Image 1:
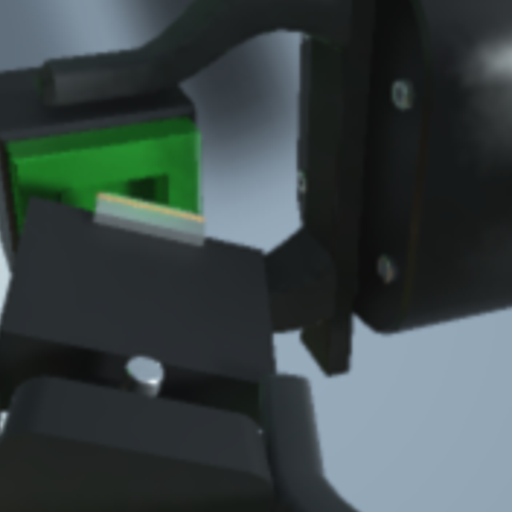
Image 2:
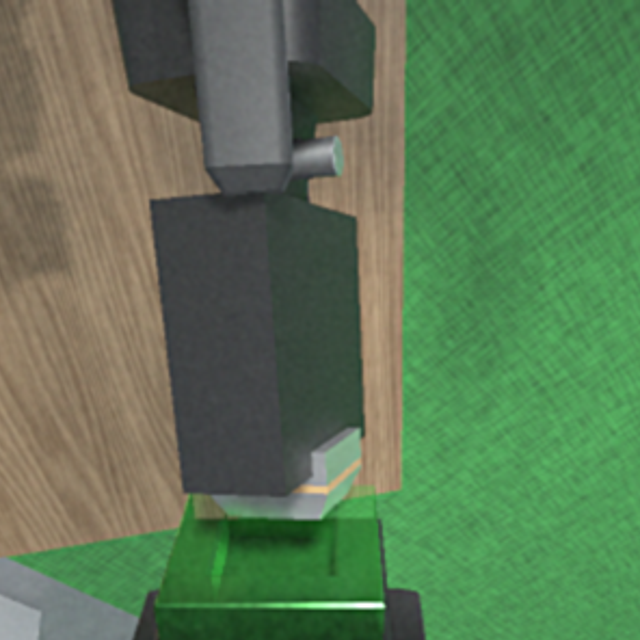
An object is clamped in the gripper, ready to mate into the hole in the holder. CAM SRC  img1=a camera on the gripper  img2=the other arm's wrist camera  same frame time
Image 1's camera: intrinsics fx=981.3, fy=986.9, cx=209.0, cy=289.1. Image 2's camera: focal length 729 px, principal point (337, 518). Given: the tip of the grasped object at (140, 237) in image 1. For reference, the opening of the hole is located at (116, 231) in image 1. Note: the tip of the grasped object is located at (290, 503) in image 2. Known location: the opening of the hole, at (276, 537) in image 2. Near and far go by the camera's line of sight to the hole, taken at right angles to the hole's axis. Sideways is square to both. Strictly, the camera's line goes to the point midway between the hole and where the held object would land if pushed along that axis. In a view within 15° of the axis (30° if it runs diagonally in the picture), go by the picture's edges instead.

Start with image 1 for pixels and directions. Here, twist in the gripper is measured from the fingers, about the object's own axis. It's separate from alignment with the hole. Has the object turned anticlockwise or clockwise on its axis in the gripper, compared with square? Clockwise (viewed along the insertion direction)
Clockwise
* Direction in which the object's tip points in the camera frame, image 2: [0.05, 0.95, 0.30]
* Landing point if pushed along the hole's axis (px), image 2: (292, 546)

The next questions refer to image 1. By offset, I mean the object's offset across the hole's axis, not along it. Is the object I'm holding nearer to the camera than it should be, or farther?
It's nearer than it should be.

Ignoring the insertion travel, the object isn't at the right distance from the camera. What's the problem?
It's too close to the camera.
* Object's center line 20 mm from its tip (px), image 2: (279, 357)

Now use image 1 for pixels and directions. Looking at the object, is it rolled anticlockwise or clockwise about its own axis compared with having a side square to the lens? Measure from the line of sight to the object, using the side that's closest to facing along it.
Clockwise

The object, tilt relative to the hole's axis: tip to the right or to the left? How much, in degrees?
Right, 16.9°

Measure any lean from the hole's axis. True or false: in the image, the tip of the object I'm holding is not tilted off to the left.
True
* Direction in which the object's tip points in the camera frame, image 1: [-0.02, -0.57, 0.82]

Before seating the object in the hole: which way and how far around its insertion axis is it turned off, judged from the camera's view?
clockwise 16.2°

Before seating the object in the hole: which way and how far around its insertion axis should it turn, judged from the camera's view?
counterclockwise 16.2°
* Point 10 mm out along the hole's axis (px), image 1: (132, 260)
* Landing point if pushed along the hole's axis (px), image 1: (129, 216)

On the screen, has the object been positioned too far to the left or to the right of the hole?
It has been positioned too far to the right.
